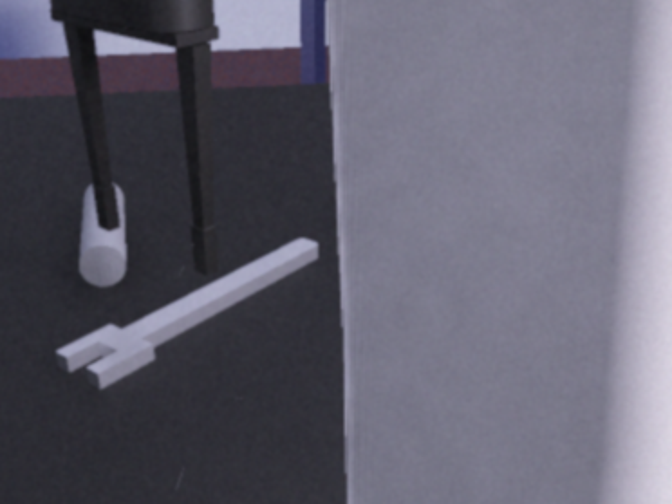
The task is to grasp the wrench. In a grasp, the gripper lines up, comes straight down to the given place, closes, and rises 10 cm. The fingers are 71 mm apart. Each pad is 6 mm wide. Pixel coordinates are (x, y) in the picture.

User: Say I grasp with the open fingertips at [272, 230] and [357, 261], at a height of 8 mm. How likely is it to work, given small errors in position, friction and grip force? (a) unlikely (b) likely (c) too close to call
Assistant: c
